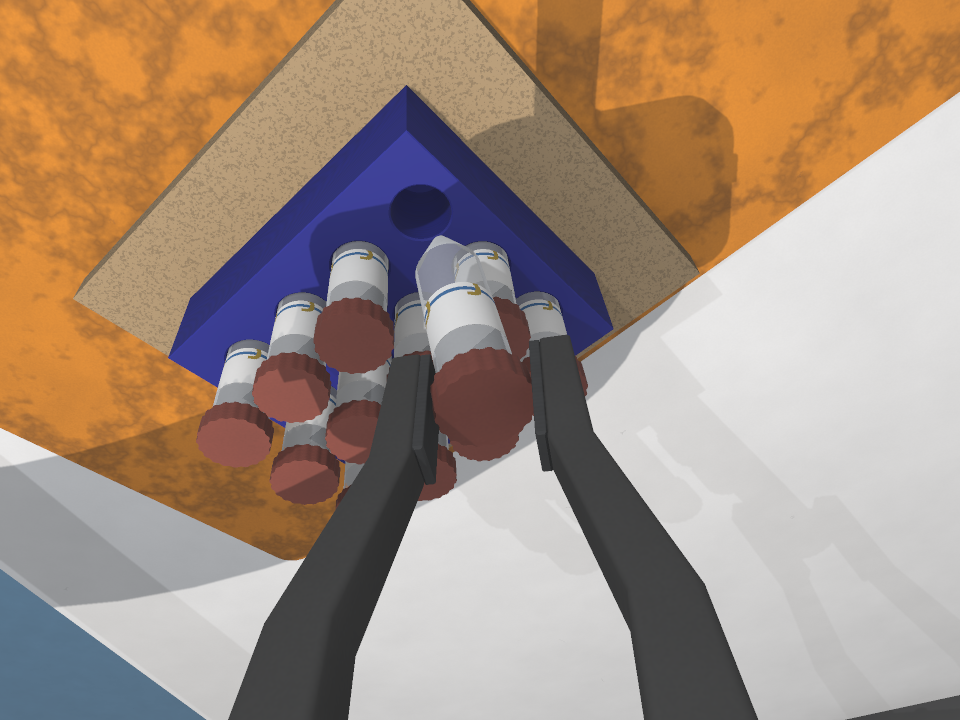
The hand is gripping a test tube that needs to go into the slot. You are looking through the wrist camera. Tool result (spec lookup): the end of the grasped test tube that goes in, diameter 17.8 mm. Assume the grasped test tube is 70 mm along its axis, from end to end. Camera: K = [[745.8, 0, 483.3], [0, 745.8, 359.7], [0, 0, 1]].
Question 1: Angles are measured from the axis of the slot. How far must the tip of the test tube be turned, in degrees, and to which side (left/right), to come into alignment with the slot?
6 degrees, right
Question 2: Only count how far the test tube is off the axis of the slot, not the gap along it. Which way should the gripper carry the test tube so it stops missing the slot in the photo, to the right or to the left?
It should carry it to the left.
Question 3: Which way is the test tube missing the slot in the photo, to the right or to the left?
It's missing it to the right.
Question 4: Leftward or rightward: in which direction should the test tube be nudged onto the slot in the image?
Leftward
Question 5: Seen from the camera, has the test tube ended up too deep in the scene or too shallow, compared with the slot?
Too shallow
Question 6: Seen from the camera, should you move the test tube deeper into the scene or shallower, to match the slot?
Deeper
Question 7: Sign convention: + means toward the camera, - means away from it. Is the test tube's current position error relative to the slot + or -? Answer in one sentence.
The error is +.
